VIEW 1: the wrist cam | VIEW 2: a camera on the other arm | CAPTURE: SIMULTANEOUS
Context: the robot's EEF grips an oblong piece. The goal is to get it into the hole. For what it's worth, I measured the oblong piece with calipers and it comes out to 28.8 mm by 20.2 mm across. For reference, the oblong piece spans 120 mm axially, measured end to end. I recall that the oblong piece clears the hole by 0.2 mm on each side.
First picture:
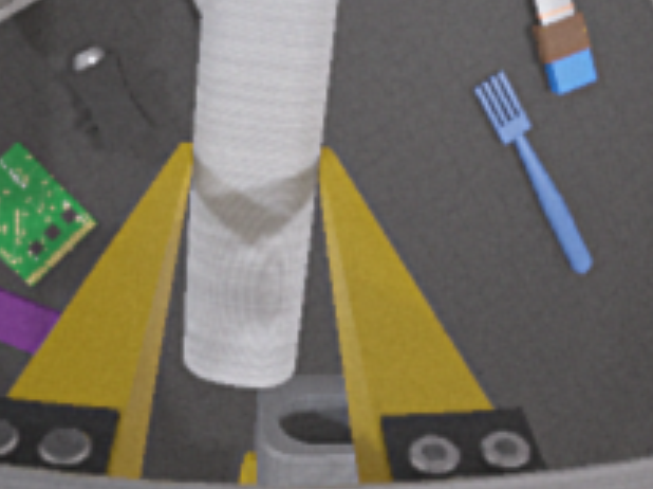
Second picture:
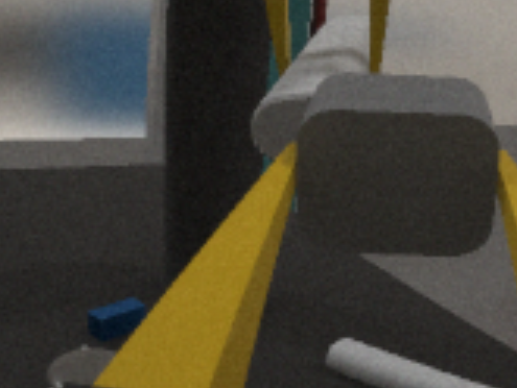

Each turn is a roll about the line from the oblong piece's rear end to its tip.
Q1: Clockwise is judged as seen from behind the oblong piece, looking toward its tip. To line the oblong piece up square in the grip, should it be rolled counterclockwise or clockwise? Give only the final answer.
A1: counterclockwise
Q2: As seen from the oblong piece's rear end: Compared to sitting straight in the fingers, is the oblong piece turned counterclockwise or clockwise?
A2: clockwise
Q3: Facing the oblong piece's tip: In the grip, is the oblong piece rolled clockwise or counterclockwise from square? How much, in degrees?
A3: counterclockwise, 9 degrees
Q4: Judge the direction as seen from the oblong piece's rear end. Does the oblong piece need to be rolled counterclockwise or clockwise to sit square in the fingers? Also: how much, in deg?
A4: counterclockwise, 9 degrees
